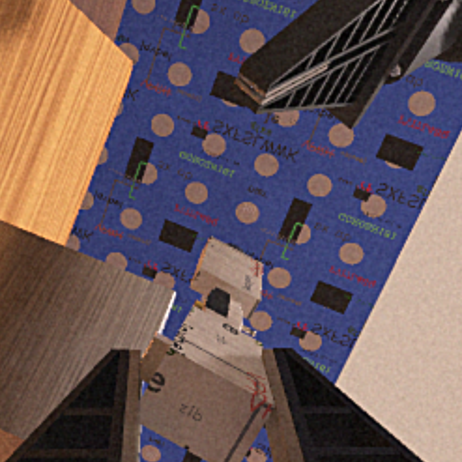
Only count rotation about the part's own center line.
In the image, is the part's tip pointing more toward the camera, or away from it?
Away
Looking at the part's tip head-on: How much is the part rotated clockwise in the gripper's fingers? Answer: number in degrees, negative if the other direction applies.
-27
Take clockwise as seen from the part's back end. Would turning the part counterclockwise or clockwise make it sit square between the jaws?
Counterclockwise
